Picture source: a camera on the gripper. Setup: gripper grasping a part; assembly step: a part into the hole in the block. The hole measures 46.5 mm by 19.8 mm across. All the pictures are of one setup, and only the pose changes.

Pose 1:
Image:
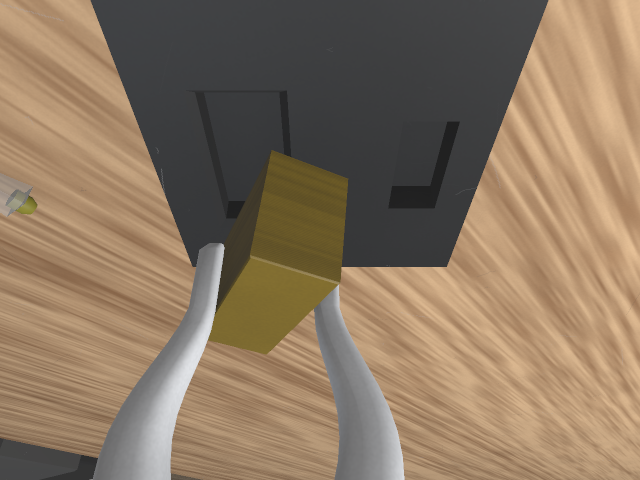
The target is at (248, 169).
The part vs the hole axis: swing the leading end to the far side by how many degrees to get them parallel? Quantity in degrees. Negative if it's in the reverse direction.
3

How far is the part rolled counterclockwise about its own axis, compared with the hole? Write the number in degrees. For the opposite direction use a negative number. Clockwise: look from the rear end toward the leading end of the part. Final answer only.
-24

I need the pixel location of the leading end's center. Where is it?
(277, 217)

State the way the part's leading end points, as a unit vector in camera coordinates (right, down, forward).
[0.09, -0.82, 0.57]

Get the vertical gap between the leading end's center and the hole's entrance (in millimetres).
12.4 mm

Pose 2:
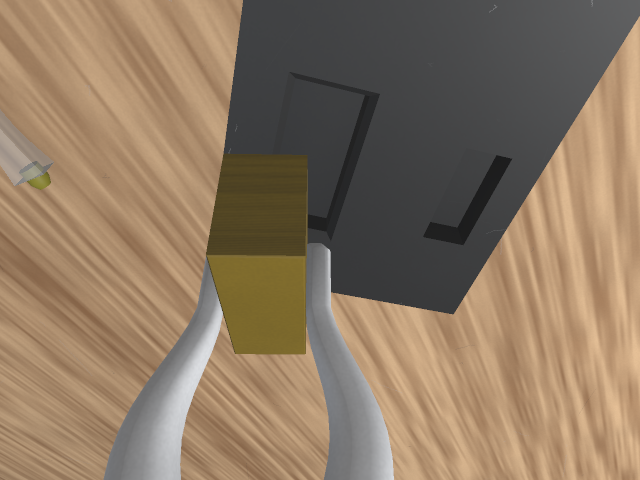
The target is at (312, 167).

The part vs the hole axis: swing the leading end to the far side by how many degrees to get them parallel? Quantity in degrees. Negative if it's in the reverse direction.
14

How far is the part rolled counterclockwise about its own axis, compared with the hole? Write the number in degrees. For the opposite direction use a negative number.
12

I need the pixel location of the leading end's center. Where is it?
(271, 217)

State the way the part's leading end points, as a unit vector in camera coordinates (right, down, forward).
[0.00, -0.80, 0.60]

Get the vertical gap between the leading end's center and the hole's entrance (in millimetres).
17.1 mm

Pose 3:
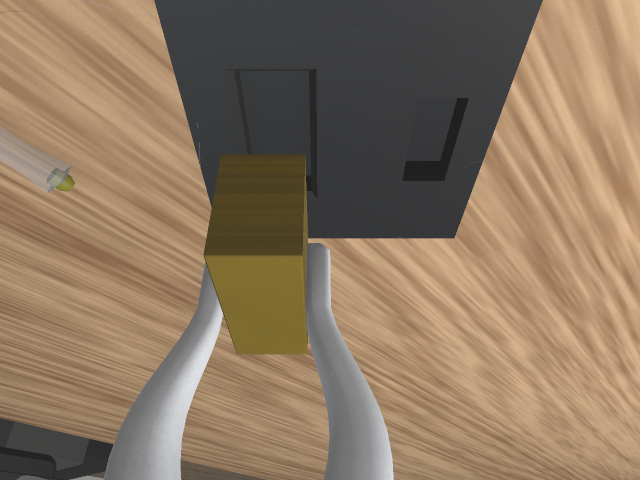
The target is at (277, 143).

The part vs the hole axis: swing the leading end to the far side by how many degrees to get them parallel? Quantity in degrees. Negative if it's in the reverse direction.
0

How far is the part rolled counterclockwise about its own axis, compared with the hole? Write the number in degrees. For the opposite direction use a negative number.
0

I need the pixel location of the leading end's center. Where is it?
(271, 217)

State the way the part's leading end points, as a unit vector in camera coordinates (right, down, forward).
[0.00, -0.80, 0.60]

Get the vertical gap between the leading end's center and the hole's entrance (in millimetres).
29.0 mm

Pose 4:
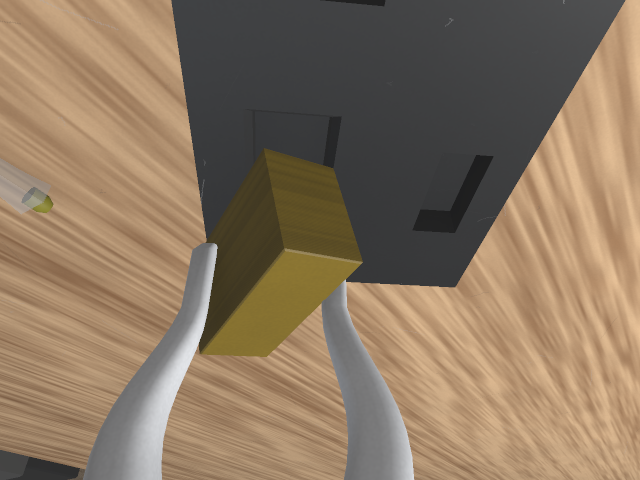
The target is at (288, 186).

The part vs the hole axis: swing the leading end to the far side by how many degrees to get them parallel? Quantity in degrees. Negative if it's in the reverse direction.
1

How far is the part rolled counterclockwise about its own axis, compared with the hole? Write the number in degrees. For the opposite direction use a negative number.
-26

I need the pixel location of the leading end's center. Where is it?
(257, 217)

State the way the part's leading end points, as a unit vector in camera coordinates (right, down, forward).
[-0.21, -0.79, 0.57]

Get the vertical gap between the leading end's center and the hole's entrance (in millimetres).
12.8 mm

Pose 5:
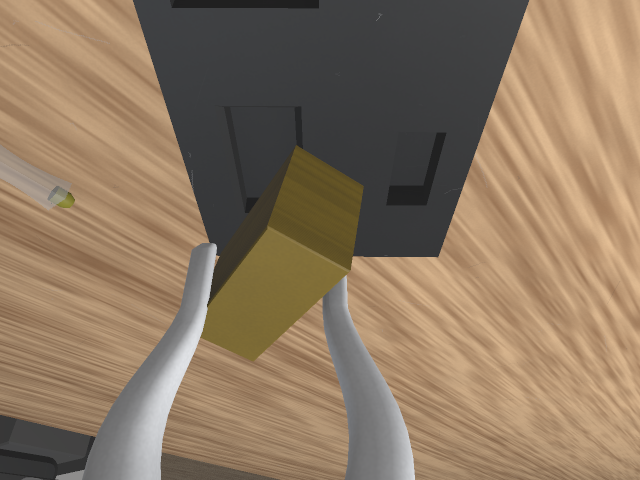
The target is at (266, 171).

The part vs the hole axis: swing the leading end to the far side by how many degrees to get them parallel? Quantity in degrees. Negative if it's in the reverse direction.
-9

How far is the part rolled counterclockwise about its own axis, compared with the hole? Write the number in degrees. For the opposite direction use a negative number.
-30

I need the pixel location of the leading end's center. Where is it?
(285, 221)

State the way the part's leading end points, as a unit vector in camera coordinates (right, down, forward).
[0.16, -0.68, 0.71]

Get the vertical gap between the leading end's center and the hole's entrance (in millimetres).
27.7 mm

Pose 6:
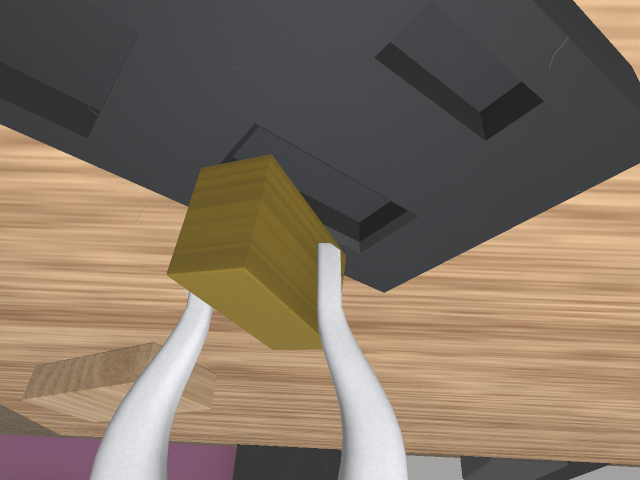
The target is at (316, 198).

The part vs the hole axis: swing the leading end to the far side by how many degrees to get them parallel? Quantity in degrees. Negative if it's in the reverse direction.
4

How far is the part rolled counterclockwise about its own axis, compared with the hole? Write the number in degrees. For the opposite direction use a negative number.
-30

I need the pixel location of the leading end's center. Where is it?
(281, 215)

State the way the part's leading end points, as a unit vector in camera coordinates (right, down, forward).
[0.13, -0.86, 0.50]

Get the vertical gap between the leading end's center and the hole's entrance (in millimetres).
2.3 mm

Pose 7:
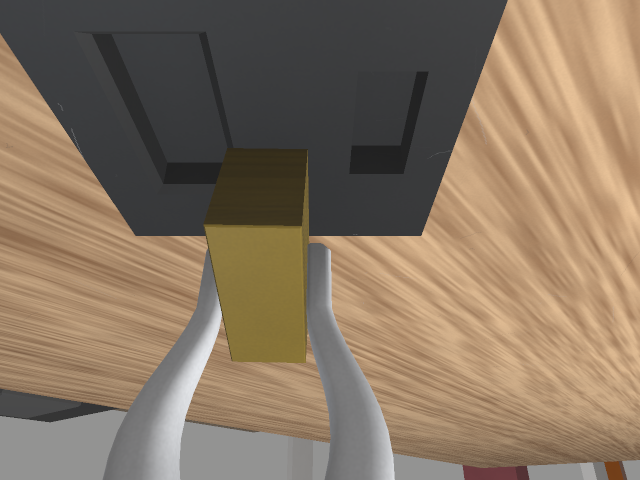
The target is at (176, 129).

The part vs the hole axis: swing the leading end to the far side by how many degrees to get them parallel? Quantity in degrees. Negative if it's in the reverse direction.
-18

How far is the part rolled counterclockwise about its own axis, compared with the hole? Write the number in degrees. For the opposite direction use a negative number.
0

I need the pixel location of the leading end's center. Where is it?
(273, 222)

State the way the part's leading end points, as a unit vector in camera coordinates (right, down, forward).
[0.02, -0.67, 0.74]

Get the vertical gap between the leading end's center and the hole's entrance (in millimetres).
7.5 mm

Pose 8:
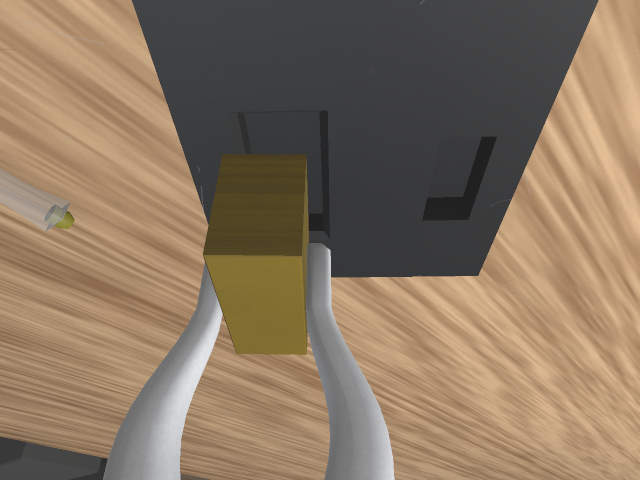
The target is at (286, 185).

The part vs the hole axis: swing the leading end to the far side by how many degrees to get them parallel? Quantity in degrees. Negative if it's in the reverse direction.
0

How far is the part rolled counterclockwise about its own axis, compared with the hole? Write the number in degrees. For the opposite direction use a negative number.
-2

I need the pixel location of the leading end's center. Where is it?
(272, 217)

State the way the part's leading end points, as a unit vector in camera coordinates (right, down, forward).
[0.01, -0.80, 0.60]

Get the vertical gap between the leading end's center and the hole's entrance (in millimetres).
10.8 mm
